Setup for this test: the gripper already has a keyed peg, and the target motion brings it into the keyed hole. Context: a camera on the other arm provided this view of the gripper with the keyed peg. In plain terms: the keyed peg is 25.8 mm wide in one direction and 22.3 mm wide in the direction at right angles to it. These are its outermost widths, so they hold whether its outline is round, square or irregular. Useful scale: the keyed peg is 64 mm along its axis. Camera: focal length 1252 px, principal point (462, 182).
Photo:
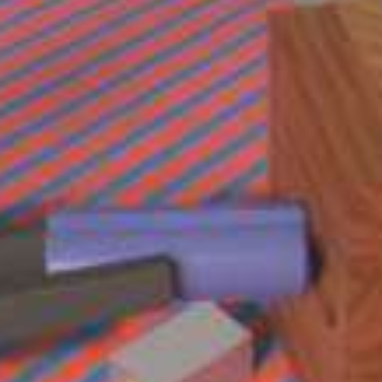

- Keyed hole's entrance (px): (323, 281)
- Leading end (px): (304, 255)
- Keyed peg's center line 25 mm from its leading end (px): (207, 259)
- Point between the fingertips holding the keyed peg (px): (157, 254)
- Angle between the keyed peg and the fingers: 11.4 deg
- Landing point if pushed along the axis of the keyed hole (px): (312, 254)
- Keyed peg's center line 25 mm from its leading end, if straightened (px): (210, 273)
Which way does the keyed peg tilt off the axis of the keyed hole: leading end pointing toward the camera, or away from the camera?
Toward
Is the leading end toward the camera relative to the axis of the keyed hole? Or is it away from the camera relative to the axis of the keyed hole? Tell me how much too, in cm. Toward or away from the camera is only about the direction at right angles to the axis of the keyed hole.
Can't tell exactly from this view: somewhere between 0.3 cm away and 2.1 cm away. A closer look or another angle would help.
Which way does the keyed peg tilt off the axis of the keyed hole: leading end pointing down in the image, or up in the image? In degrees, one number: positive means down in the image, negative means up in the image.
8.4
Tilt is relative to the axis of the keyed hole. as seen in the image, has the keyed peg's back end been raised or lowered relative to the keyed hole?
it's been raised.
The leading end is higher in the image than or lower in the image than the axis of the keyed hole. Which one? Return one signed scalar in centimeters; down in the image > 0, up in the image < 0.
-0.8
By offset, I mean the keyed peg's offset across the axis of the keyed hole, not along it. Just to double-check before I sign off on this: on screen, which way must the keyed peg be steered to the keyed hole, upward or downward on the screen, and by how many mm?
Downward, 8 mm
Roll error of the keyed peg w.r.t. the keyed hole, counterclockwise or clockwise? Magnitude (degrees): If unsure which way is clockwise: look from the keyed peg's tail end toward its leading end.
18.2 deg counterclockwise
